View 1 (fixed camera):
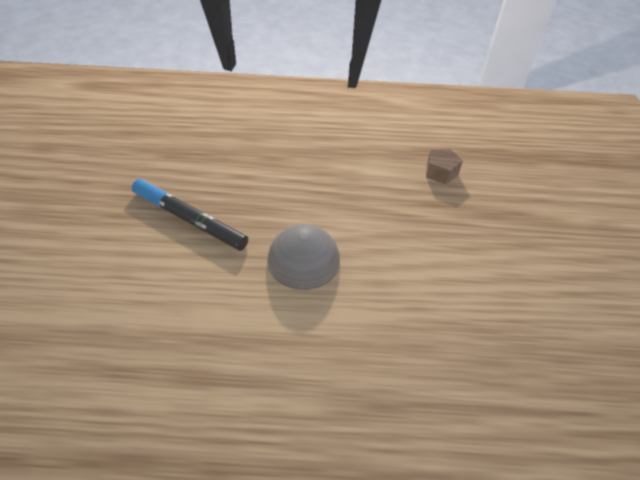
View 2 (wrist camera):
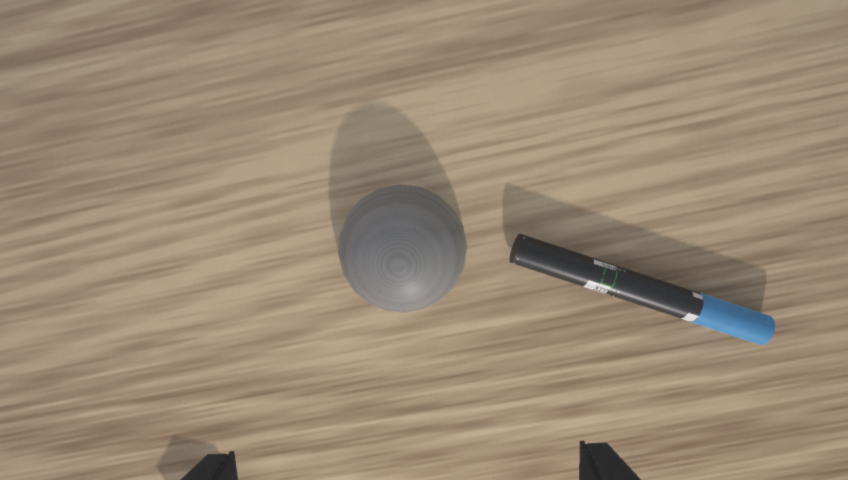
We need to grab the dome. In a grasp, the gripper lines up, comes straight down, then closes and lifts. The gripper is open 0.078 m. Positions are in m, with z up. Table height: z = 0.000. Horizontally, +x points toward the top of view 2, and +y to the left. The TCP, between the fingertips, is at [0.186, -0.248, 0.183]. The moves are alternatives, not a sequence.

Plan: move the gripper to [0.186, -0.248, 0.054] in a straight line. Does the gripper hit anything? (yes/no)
no

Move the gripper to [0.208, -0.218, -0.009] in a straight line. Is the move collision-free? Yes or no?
No
